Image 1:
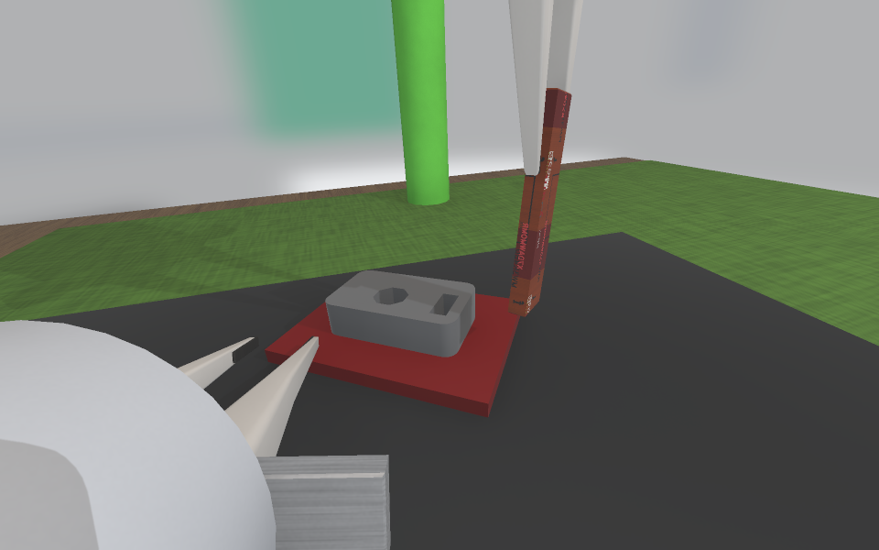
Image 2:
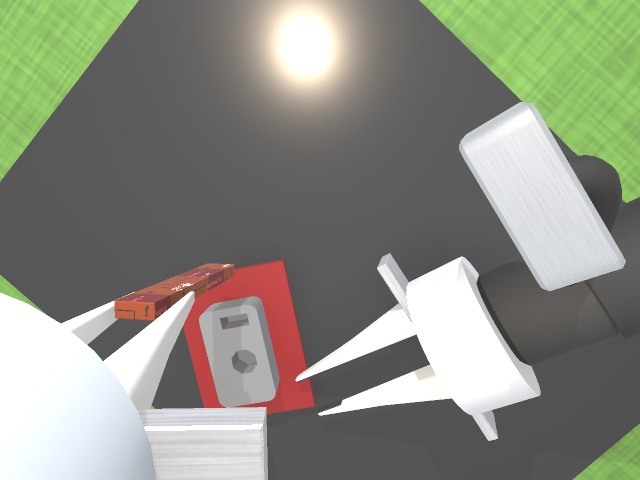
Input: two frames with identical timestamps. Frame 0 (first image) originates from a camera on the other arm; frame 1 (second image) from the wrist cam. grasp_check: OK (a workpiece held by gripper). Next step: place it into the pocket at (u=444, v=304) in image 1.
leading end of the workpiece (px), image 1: (523, 307)
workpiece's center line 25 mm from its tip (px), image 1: (531, 250)
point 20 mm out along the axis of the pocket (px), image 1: (442, 264)
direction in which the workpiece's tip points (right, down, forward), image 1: [-0.05, 0.93, 0.36]
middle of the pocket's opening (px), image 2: (234, 321)
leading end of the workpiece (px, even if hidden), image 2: (221, 269)
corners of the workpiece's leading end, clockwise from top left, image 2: (208, 263), (233, 264), (234, 275), (208, 274)
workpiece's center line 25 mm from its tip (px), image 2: (202, 278)
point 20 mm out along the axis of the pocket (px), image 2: (225, 334)
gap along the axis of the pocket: 5 mm
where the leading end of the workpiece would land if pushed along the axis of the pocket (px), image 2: (223, 267)
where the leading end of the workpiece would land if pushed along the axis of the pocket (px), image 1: (523, 318)

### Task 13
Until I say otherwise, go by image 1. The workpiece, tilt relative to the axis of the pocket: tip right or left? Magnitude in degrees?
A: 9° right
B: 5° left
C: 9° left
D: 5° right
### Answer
B

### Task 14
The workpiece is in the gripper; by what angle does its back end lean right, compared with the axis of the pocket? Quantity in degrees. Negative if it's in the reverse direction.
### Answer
+5

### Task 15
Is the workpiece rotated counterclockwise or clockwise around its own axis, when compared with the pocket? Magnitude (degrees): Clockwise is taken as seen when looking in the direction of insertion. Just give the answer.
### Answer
clockwise, 12°

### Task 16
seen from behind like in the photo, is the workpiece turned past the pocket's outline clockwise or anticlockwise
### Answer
clockwise

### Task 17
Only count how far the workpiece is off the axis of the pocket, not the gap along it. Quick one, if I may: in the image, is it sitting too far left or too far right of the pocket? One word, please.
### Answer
right

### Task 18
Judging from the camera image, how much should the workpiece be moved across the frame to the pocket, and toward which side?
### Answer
35 mm toward the left

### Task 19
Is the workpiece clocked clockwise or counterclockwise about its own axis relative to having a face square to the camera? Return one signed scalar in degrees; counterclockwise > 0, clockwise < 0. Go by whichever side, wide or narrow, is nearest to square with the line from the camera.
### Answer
-16

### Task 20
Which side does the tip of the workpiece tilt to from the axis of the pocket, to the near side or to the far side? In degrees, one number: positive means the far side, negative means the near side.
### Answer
-5

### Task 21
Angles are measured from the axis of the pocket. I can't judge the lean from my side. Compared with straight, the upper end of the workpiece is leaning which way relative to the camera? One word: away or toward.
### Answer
away

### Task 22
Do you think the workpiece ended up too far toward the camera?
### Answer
Yes

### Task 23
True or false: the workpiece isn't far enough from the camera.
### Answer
True
